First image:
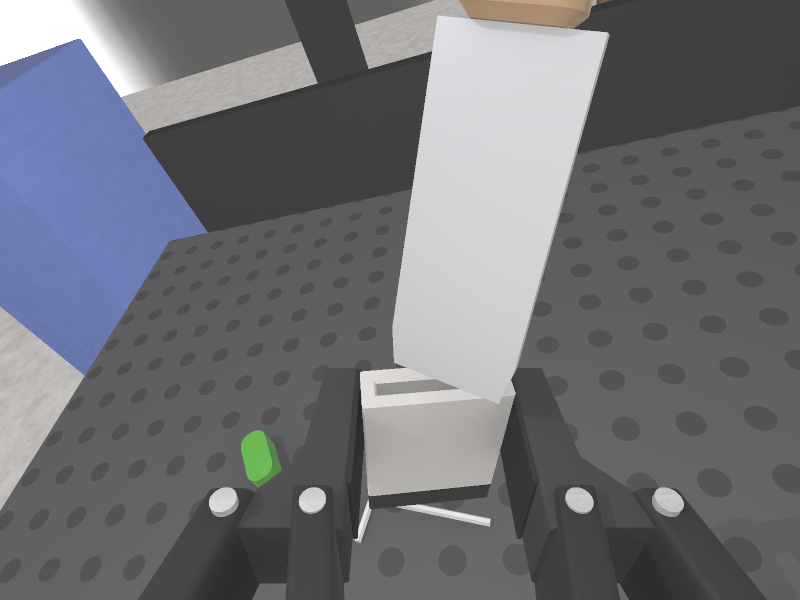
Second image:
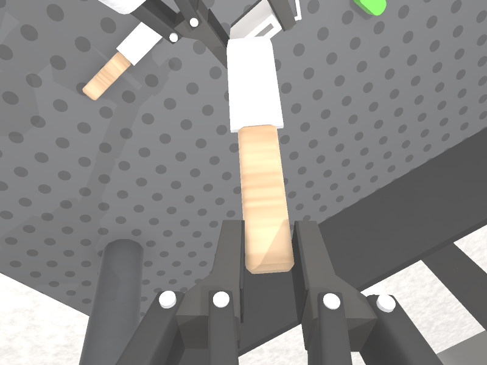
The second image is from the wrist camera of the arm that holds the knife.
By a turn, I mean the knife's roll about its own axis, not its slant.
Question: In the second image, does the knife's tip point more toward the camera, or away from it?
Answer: away

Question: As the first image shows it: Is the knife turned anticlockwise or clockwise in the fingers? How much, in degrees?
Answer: 3° anticlockwise

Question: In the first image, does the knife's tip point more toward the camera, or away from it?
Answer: away
